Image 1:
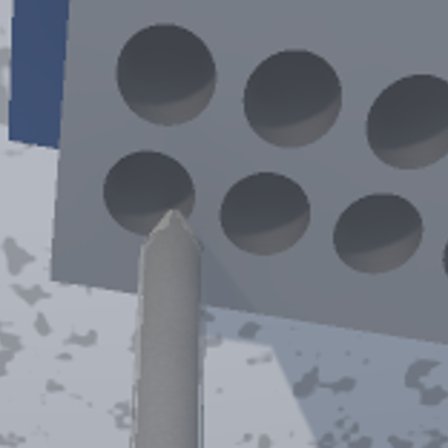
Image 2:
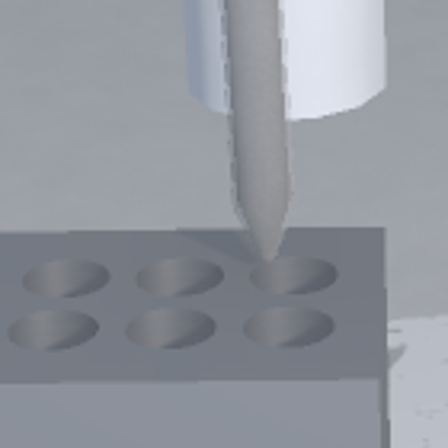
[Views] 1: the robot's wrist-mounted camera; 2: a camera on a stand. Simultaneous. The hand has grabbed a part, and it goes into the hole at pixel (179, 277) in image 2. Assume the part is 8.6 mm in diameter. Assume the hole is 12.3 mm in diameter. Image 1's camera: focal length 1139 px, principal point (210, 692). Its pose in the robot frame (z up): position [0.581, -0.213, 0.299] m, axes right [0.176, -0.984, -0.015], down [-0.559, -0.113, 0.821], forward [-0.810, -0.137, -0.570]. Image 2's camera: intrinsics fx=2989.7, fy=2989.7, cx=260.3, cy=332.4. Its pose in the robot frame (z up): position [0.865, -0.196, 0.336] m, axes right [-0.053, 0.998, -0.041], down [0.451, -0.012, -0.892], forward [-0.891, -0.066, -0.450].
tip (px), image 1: (174, 216)
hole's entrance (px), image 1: (265, 215)
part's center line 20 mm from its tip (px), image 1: (170, 322)
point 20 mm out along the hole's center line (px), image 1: (267, 308)
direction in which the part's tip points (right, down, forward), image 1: [0.01, -0.87, 0.49]
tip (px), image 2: (267, 258)
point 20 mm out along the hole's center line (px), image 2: (171, 144)
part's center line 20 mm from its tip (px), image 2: (258, 120)
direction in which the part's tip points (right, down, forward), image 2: [0.06, 0.93, 0.37]
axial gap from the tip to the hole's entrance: 2.2 mm
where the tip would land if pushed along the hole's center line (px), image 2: (268, 272)
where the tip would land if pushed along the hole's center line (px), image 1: (174, 206)

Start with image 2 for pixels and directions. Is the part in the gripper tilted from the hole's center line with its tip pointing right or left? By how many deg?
1° right

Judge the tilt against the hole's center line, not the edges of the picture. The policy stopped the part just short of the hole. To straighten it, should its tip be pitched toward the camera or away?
Its tip should be pitched away from the camera.

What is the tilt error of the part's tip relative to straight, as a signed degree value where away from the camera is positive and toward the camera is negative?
-5°
